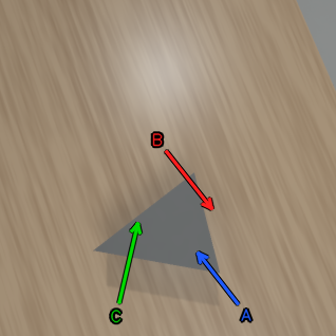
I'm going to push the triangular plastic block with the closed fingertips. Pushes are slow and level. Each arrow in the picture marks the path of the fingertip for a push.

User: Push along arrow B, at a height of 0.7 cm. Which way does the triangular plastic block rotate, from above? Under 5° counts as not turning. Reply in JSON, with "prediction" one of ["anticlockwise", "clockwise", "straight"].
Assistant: {"prediction": "clockwise"}
